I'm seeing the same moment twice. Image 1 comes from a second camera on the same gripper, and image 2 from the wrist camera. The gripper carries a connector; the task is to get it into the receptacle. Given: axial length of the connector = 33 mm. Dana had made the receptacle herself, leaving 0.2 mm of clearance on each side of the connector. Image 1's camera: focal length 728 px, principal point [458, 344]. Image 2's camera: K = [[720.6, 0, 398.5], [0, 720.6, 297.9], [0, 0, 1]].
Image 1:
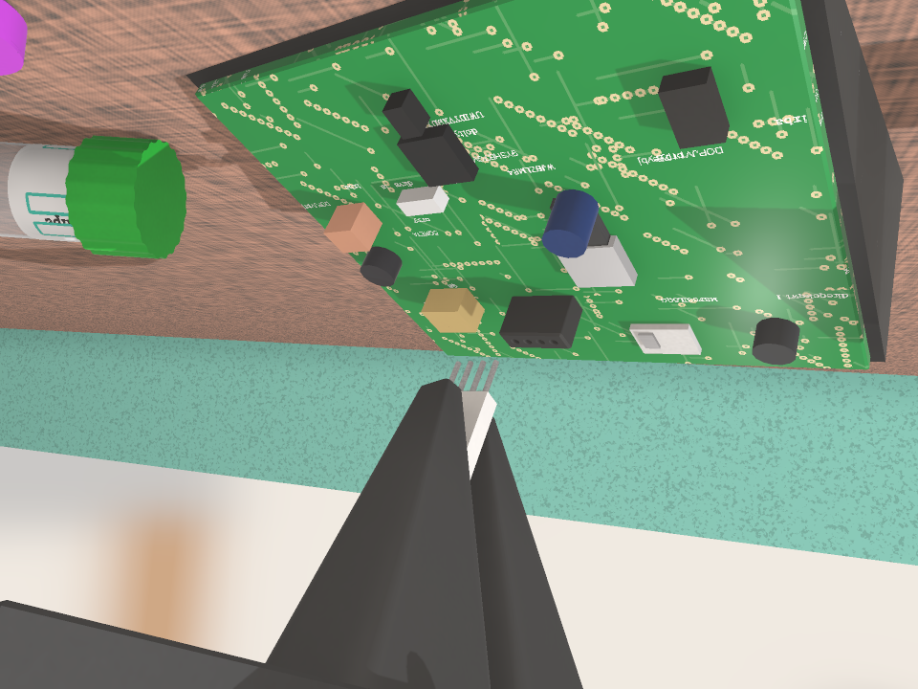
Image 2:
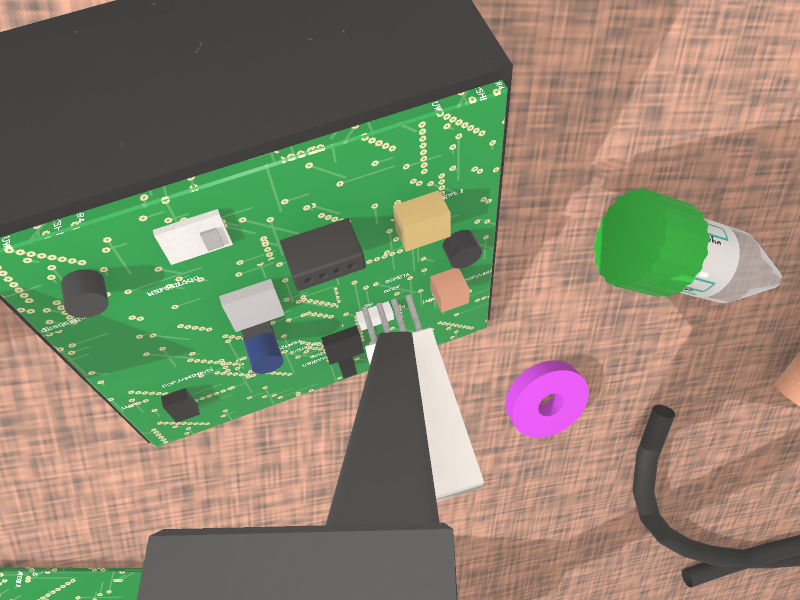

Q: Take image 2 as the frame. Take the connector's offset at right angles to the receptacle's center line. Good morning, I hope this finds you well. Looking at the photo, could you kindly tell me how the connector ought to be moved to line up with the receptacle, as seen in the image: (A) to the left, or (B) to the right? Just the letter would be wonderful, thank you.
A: A
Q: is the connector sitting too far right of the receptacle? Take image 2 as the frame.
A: yes
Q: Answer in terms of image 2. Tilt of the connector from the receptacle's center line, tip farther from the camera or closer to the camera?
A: Closer
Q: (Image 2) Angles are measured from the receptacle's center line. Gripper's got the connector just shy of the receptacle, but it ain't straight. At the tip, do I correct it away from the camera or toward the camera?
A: Away
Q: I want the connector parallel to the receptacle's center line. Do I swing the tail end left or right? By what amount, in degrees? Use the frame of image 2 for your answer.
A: Right, 5 degrees
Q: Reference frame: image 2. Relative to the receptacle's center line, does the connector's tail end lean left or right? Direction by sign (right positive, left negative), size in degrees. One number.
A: -5
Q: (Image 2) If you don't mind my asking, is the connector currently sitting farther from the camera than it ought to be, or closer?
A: farther
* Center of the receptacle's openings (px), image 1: [534, 342]
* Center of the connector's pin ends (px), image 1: [477, 362]
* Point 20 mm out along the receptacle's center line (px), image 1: [499, 447]
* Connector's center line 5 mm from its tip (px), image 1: [468, 386]
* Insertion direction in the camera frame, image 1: [0.32, -0.85, 0.42]
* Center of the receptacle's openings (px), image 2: [330, 273]
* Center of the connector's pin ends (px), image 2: [386, 302]
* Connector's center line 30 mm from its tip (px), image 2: [441, 474]
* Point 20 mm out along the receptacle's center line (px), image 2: [369, 374]
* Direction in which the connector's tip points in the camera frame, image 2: [-0.28, -0.87, 0.41]
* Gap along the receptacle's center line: 7 mm
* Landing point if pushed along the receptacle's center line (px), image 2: [373, 271]
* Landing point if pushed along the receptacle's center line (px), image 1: [489, 329]
